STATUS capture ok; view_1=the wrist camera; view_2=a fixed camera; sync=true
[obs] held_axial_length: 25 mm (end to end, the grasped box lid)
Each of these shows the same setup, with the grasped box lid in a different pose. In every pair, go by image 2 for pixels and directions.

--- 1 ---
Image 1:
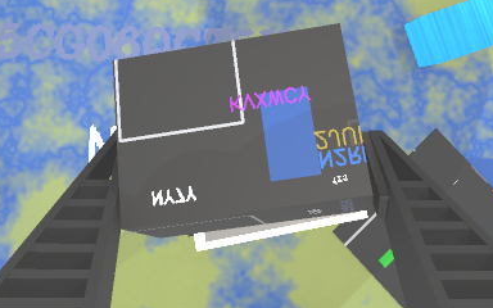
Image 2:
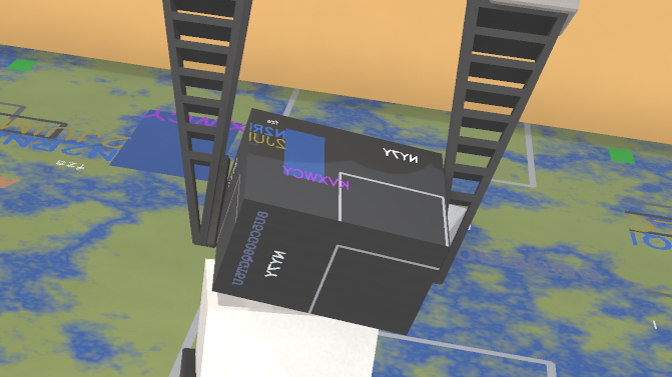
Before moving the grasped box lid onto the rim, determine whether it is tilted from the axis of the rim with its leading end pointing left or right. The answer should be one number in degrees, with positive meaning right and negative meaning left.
-11

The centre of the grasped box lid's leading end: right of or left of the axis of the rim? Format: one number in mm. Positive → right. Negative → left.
3.6

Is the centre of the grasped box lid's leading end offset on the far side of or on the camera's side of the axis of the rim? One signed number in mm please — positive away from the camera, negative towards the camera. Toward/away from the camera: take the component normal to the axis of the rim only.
-6.9

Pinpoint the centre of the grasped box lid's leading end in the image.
[310, 265]

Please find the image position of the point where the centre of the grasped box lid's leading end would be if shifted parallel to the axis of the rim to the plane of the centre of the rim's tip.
[305, 305]

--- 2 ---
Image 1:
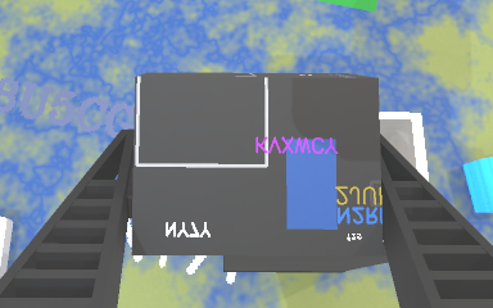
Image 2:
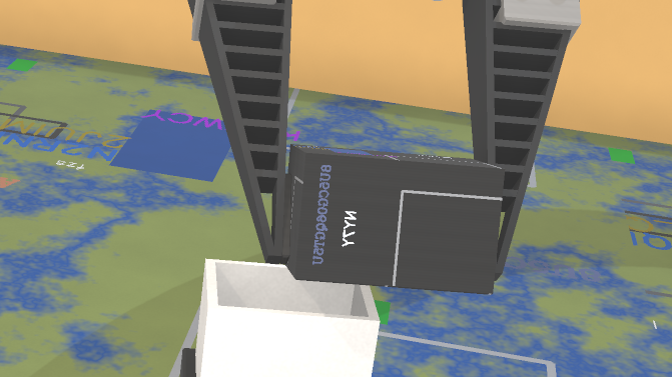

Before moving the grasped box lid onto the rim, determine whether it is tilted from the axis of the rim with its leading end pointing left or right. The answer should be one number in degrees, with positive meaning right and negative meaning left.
3

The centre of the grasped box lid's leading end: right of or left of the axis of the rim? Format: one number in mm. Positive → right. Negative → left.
18.4

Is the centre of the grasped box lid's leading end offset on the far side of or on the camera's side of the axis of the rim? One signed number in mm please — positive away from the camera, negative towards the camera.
-0.5

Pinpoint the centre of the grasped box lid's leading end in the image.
[381, 276]

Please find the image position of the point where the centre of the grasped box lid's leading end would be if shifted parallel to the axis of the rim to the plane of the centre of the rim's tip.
[377, 303]
